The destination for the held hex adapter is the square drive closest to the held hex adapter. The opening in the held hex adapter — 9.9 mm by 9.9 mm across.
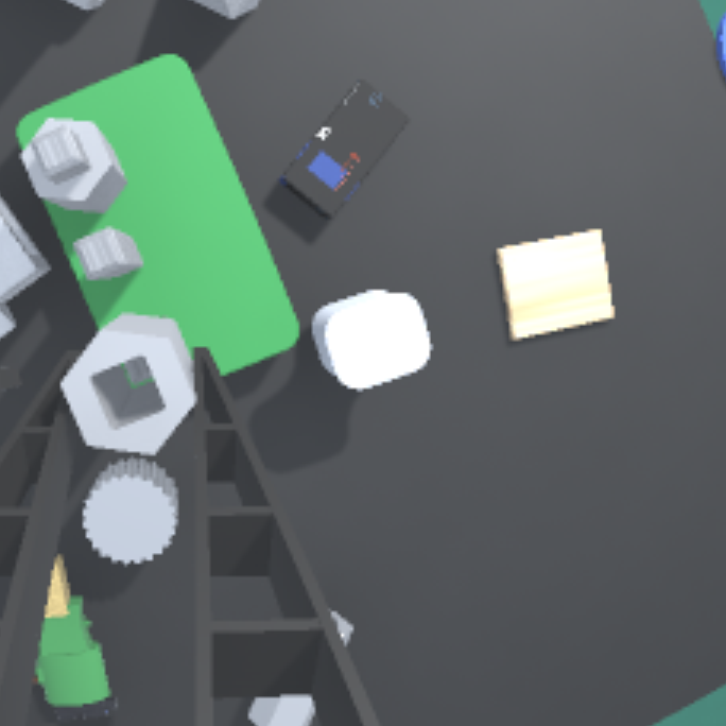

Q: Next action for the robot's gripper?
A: It's lined up and straight, so guide it straight on.
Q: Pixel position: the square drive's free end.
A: (143, 359)
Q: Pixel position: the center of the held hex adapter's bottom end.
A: (143, 360)
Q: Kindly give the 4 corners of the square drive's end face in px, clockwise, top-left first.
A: (120, 349), (153, 336), (166, 368), (134, 381)
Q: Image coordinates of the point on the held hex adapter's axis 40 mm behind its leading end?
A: (129, 388)
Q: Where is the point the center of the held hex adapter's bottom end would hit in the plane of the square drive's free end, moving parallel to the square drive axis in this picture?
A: (144, 359)
